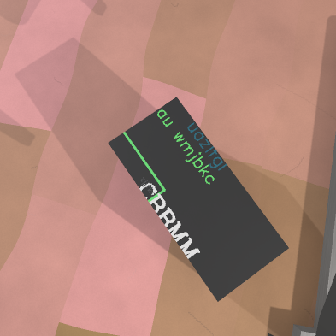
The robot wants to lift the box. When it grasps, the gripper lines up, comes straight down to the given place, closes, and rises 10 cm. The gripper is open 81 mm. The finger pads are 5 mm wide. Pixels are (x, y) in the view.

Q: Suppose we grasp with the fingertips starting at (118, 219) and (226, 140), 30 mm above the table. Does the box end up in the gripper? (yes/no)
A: yes
